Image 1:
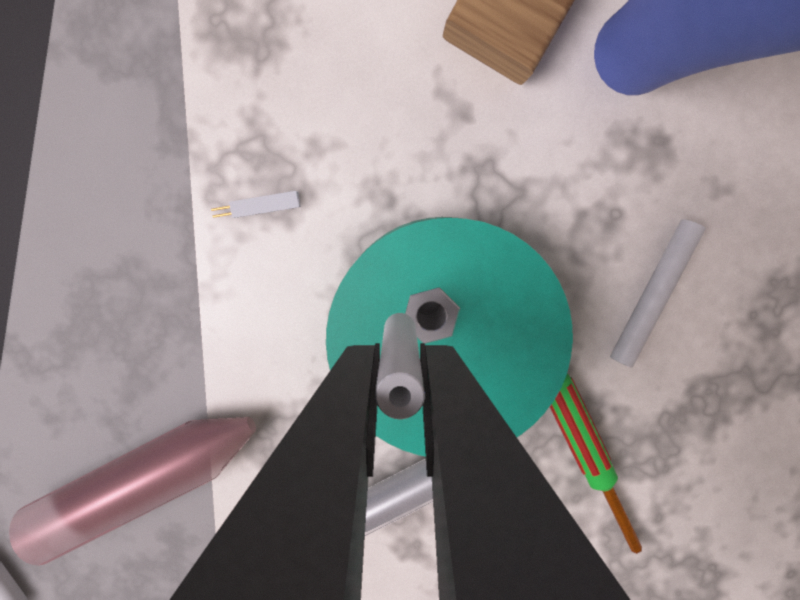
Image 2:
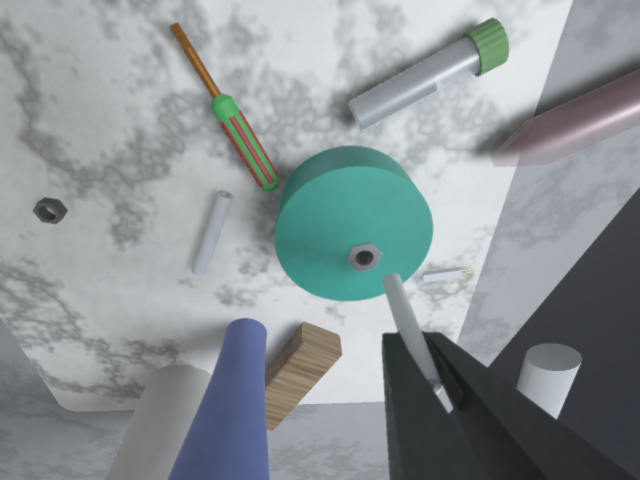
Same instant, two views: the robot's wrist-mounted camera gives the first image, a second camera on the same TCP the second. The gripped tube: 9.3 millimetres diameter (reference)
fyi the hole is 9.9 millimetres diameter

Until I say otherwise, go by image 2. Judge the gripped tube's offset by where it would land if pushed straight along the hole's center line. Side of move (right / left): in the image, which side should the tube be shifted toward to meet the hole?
Left
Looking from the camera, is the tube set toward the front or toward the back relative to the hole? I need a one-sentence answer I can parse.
It is set toward the back.
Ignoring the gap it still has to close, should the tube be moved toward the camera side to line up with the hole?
Yes
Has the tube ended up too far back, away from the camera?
Yes
